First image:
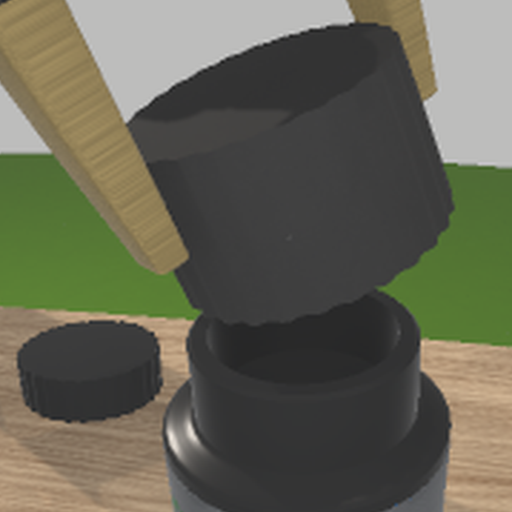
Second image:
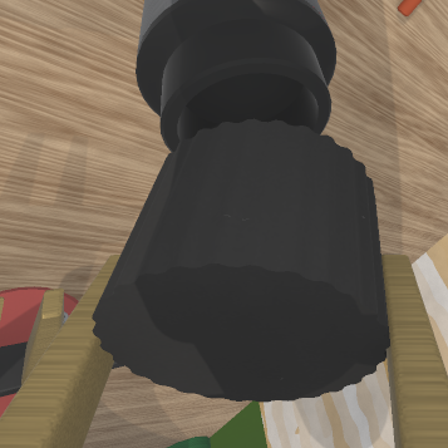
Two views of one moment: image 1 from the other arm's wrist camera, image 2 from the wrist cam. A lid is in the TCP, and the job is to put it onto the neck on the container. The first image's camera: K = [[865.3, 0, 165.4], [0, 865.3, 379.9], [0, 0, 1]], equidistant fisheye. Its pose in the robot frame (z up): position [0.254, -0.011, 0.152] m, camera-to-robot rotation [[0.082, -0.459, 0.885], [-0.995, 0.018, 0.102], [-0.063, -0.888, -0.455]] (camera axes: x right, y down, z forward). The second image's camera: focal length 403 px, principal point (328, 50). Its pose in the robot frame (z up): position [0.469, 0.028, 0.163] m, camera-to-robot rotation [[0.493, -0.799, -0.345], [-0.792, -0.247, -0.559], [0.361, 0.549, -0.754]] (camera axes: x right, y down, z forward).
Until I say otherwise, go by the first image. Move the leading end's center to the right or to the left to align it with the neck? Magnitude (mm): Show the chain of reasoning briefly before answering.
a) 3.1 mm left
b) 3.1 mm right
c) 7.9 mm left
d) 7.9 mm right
Leading end at (315, 237), neck at (303, 329)
Gap along the axis ≈ 20.5 mm
Pushed straight on, it lands at (319, 335)
Its miss has a component of 16.1 px to the right
Scale that way ≈ 5.24 px/mm
Offset = 16.1 / 5.24 = 3.1 mm
Final answer: a
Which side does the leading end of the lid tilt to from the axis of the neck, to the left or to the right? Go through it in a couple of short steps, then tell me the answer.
Leading end at (315, 237)
30 mm back along its center line: (251, 85)
If it were straight, that would be at (306, 72)
The difference has a component of 55.9 px to the left
At about 6.12 px/mm, that's 55.9 / 6.12 = 9.1 mm
Its back end leans asin(9.1 / 30) = 18° that way, so its leading end points to the right
Final answer: Right
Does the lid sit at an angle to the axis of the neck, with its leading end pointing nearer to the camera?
No
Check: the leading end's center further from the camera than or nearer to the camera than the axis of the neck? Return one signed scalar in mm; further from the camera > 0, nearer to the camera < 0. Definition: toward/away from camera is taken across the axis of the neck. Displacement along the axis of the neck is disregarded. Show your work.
The first image: leading end at (315, 237), neck at (303, 329)
The second image: leading end at (267, 199), neck at (251, 124)
Let g be the gap along the axis, d the offset away from the first image's camera, and s the offset to the right in the first image
s ≈ 3.1 mm
In the first image it looks 16.3 mm out along the axis: 0.86 g + 0.51 d - 0.01 s = 16.3
In the second image it looks 18.1 mm out along the axis: 0.76 g - 0.53 d + 0.37 s = 18.1
Solving: g = 20.5 mm, d = -2.6 mm
Final answer: -2.6
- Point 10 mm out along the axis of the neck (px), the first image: (301, 283)
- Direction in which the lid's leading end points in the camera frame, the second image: [0.01, -0.53, 0.85]
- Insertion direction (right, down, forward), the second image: [-0.26, -0.63, 0.73]
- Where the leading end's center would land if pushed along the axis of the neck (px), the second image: (256, 132)
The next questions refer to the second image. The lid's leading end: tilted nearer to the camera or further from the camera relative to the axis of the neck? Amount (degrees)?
8° further
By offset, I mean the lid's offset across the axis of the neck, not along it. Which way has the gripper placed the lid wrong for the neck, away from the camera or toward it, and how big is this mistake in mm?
Away from the camera, 3.8 mm.
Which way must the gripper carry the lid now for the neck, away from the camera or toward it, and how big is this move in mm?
Toward the camera, 3.8 mm.
